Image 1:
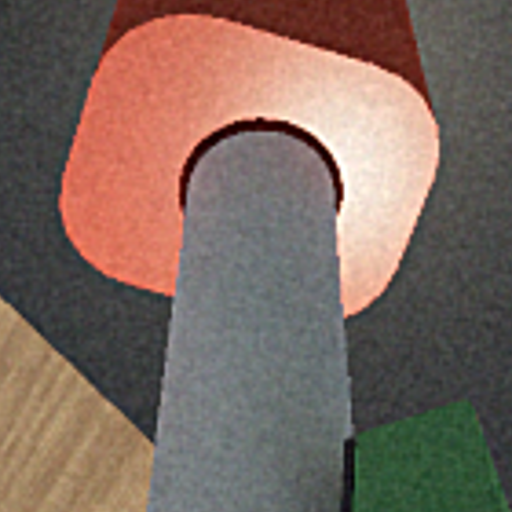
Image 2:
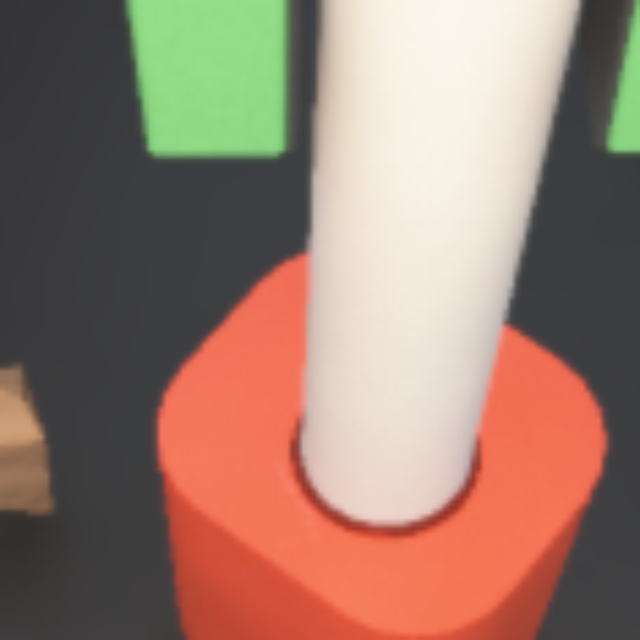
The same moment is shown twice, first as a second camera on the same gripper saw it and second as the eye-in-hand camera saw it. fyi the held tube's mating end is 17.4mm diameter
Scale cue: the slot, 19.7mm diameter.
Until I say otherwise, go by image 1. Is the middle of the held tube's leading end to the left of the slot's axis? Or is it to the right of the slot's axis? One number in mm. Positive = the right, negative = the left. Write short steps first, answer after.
Tip at (261, 192), slot at (261, 192)
Gap along the axis ≈ 0.2 mm
Pushed straight in, it lands at (261, 192)
Its miss has a component of 0.0 px to the right
Scale that way ≈ 8.41 px/mm
Offset = 0.0 / 8.41 = 0.0 mm
Answer: 0.0
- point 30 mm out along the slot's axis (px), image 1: (257, 332)
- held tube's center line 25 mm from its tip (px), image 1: (258, 306)
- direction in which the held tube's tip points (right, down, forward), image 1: [-0.09, -0.41, 0.91]
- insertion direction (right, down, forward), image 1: [-0.09, -0.41, 0.91]
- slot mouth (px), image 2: (385, 452)
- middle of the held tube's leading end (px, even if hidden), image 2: (385, 451)
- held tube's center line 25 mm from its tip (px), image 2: (403, 327)
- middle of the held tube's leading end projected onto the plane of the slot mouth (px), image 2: (385, 452)
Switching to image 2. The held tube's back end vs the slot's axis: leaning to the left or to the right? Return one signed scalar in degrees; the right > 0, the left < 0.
0
